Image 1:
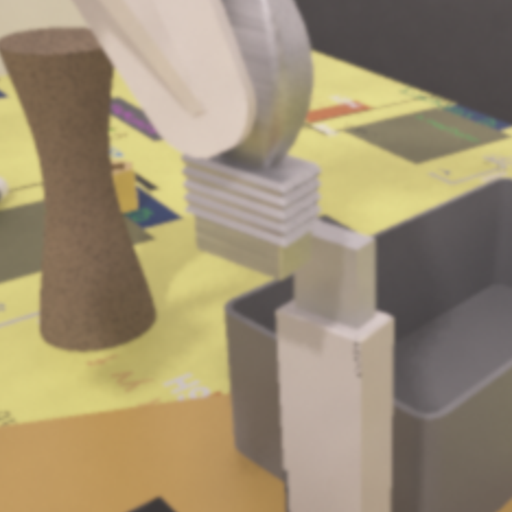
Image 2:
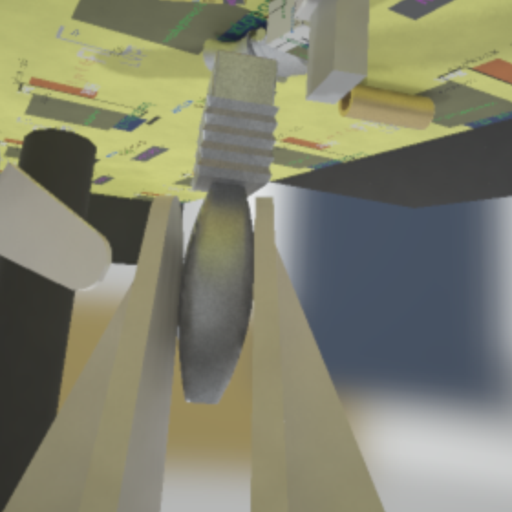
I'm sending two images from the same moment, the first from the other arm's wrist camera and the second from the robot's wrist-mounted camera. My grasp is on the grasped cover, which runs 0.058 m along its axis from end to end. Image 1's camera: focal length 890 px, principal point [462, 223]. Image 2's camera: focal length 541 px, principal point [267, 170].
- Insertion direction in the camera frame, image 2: [0.07, -0.98, 0.21]
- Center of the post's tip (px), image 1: [333, 233]
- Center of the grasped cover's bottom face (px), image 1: [254, 254]
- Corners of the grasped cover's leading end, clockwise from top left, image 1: [194, 249], [230, 229], [313, 259], [281, 281]
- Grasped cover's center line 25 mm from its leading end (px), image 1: [250, 143]
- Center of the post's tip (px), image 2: [334, 88]
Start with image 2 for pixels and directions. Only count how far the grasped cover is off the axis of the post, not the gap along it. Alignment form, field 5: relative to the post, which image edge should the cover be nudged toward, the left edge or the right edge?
Right edge
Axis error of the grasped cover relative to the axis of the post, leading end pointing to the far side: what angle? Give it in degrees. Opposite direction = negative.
-3
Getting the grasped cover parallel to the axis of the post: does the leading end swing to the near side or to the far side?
Far side
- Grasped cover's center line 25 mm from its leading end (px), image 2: [224, 203]
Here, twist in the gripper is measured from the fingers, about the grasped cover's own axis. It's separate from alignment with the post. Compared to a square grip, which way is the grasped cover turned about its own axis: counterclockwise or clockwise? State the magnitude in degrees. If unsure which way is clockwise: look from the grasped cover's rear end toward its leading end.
9° clockwise
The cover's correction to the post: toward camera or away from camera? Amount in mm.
Away from camera, 10 mm.
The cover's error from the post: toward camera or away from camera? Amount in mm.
Toward camera, 10 mm.
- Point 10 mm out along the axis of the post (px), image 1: [332, 192]
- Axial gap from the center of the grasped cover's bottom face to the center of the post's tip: 2 mm
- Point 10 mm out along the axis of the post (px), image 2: [332, 134]
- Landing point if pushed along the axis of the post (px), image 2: [241, 64]
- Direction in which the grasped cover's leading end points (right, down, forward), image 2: [0.11, -0.98, 0.16]
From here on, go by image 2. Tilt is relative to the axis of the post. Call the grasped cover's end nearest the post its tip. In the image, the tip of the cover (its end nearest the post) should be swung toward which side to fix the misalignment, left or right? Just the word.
left
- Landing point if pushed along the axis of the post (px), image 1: [254, 262]
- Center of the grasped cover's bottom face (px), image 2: [240, 74]
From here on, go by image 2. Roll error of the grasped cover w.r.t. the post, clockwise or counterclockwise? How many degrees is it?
3° counterclockwise
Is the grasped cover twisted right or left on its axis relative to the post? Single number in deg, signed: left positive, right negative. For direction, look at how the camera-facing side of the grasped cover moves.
3
